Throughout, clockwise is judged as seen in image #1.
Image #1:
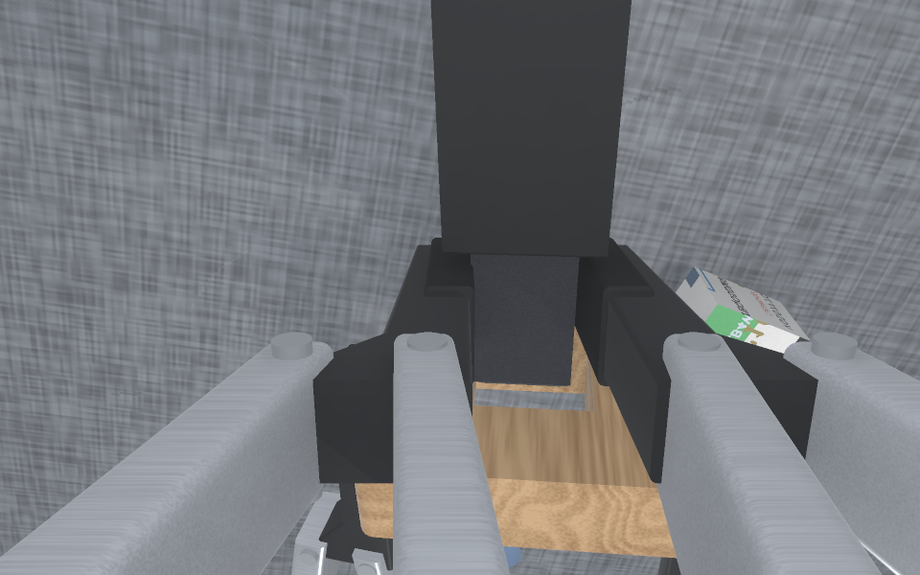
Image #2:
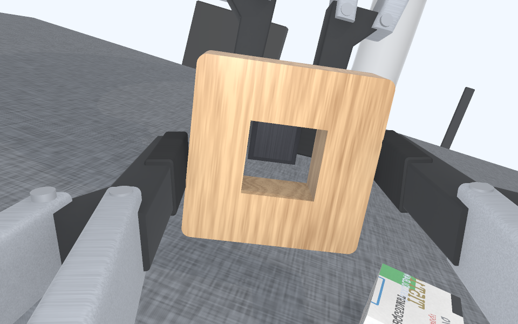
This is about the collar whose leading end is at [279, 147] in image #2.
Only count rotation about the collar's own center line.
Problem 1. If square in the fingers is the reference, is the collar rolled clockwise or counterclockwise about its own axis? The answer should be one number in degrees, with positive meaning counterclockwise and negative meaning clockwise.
8
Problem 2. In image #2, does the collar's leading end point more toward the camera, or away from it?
away
